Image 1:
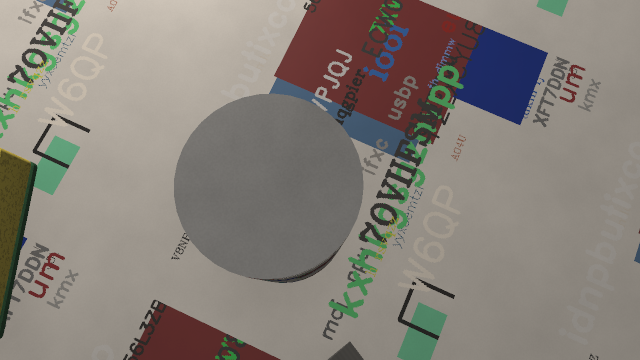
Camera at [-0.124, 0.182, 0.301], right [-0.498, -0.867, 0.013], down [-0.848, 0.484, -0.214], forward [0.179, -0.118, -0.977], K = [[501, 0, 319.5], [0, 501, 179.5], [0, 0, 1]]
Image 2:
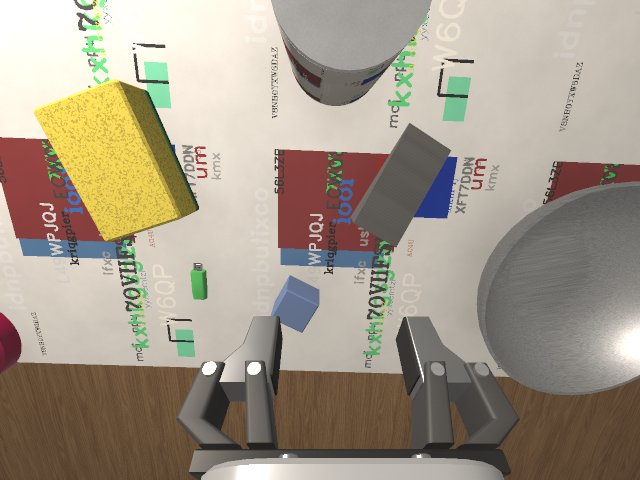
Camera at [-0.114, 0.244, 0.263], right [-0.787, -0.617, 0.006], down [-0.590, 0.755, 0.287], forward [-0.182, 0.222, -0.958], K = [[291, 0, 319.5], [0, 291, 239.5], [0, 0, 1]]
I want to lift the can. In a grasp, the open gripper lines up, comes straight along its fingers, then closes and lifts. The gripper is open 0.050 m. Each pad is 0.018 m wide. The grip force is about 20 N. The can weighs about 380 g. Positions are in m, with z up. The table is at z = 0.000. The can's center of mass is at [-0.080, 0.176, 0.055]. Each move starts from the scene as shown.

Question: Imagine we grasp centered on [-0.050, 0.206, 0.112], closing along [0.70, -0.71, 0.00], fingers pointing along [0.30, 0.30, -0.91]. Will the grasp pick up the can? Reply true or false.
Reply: false

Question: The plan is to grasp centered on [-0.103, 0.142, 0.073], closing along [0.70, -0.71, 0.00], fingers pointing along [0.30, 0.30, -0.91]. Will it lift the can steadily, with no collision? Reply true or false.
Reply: false
